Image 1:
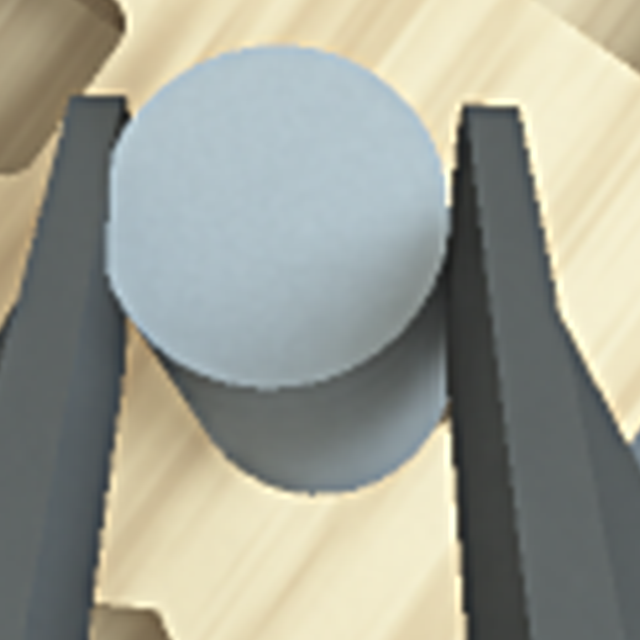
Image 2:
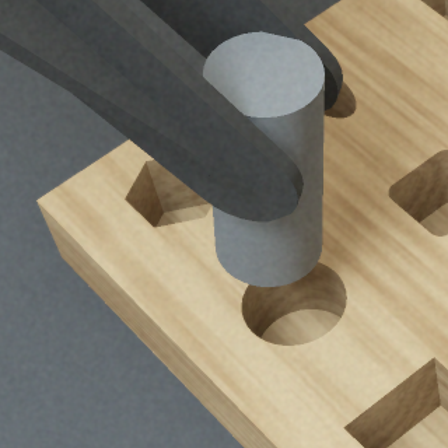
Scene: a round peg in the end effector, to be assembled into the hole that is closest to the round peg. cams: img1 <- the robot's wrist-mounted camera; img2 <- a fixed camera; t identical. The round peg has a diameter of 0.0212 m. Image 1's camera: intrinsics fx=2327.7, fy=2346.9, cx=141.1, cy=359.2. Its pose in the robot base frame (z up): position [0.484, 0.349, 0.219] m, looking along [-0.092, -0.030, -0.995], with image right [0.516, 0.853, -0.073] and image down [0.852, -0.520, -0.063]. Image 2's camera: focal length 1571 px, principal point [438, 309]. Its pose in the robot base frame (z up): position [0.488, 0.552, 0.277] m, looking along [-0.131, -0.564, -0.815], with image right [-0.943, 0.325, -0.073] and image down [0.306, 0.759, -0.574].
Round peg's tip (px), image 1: [319, 363]
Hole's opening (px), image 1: [371, 318]
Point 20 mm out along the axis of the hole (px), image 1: [378, 297]
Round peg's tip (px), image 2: [268, 244]
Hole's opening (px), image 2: [294, 301]
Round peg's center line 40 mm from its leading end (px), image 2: [264, 102]
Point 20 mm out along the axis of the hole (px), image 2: [278, 241]
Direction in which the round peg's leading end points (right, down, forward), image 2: [-0.07, 0.60, 0.80]
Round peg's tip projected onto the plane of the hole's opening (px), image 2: [278, 280]
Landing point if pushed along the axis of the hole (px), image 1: [318, 372]

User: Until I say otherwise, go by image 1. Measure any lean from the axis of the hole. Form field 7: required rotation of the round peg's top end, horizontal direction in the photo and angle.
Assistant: Right, 4°

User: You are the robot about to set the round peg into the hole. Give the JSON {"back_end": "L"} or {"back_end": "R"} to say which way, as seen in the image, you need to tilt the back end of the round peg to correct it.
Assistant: {"back_end": "R"}

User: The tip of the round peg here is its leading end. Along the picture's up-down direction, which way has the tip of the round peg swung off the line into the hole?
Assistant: Downward

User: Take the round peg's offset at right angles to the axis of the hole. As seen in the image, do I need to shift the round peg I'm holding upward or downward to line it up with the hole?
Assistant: upward

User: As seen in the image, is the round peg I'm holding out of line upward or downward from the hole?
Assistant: downward
